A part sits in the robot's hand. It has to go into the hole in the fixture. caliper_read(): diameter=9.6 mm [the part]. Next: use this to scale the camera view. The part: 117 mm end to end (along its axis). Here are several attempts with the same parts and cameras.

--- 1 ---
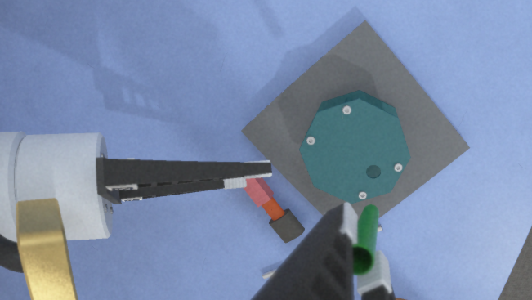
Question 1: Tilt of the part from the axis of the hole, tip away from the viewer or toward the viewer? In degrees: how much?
away, 22°

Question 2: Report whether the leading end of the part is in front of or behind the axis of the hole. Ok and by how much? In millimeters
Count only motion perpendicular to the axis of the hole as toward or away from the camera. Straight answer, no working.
in front, 1.4 mm

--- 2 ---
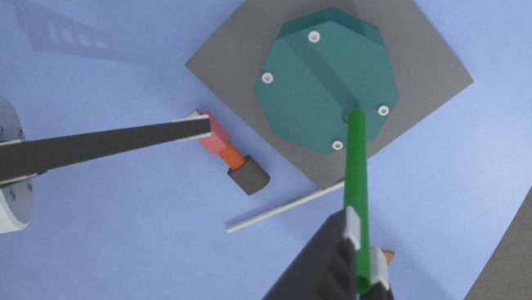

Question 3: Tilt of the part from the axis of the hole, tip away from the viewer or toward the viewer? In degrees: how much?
away, 3°

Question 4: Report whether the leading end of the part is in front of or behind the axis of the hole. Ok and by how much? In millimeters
in front, 1.9 mm

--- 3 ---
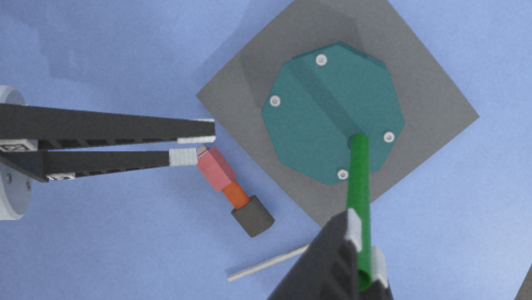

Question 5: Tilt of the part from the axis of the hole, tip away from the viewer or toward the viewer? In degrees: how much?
toward, 3°

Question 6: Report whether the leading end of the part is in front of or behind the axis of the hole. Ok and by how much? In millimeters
in front, 0.9 mm

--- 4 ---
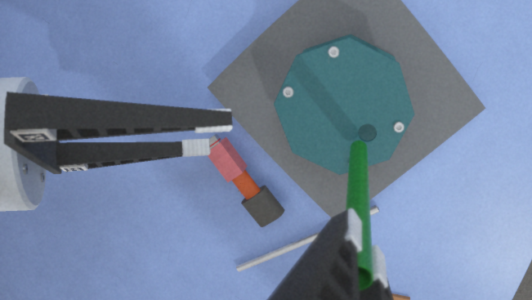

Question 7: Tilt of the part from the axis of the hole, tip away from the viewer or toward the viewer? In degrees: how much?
away, 1°

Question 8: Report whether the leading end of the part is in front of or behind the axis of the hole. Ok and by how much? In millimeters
behind, 6.5 mm

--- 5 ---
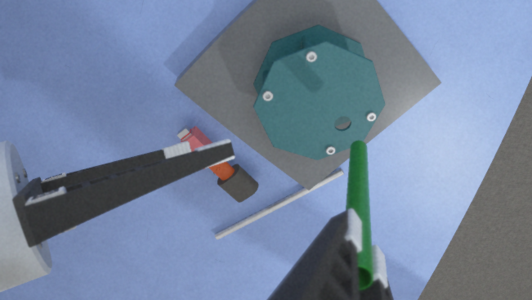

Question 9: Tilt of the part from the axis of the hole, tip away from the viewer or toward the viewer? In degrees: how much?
away, 20°

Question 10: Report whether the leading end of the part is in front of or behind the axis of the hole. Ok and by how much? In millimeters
in front, 0.5 mm

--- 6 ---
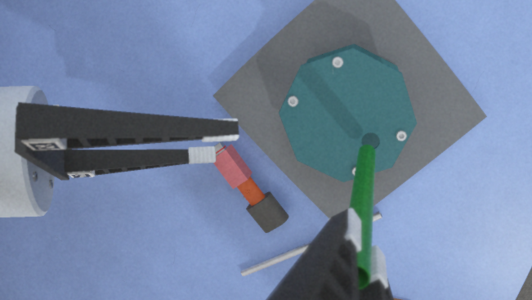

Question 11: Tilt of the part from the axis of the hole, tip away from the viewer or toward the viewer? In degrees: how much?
away, 1°

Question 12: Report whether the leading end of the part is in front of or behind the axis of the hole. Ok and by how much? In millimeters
behind, 2.9 mm

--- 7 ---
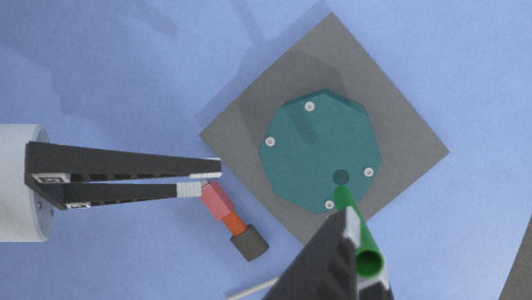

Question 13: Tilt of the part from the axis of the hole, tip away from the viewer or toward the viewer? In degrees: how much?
away, 11°

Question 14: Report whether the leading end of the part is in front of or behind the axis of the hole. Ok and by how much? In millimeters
in front, 0.3 mm

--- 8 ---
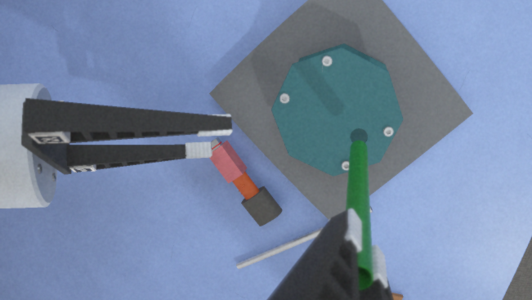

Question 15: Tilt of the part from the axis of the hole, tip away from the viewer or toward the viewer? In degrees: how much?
0°

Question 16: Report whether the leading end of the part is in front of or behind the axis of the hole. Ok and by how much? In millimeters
0.0 mm
